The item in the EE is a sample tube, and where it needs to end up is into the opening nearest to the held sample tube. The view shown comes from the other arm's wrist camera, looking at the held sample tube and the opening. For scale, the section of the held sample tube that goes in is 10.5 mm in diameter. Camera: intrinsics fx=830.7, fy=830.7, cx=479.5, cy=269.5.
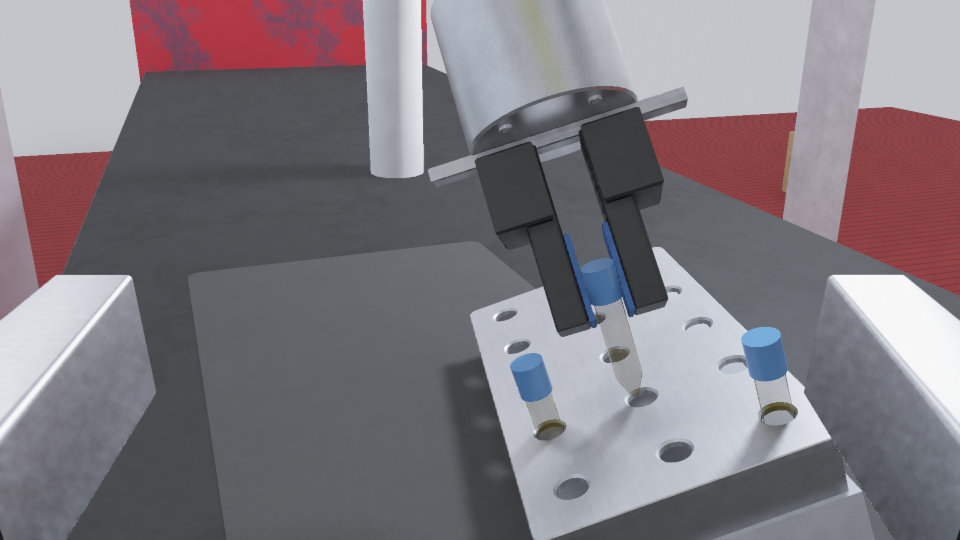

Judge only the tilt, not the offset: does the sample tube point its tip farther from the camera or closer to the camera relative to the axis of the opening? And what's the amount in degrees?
4 degrees closer
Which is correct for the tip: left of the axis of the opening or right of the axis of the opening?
Left
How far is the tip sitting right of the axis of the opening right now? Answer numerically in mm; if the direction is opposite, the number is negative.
-2
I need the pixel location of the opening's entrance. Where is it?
[641, 397]
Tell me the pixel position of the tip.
[635, 395]
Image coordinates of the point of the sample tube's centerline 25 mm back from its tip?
[618, 339]
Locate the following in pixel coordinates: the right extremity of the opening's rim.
[656, 393]
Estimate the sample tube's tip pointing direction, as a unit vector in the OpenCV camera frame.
[0.31, 0.90, 0.31]
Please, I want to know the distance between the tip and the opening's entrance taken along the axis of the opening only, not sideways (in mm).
2
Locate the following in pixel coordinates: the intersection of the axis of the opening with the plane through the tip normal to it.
[640, 393]
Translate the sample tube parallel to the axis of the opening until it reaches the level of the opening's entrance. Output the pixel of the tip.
[636, 399]
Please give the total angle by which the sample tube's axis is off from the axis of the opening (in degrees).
4
